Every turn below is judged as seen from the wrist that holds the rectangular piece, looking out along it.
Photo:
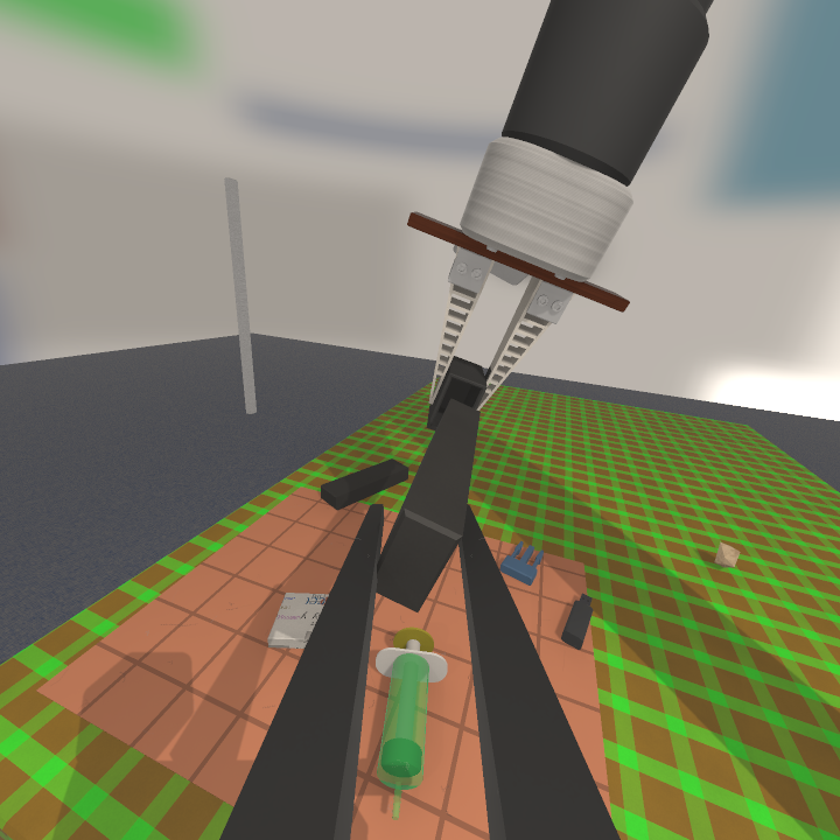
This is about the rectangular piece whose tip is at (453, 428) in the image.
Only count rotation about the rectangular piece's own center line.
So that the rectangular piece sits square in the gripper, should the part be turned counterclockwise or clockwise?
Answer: counterclockwise
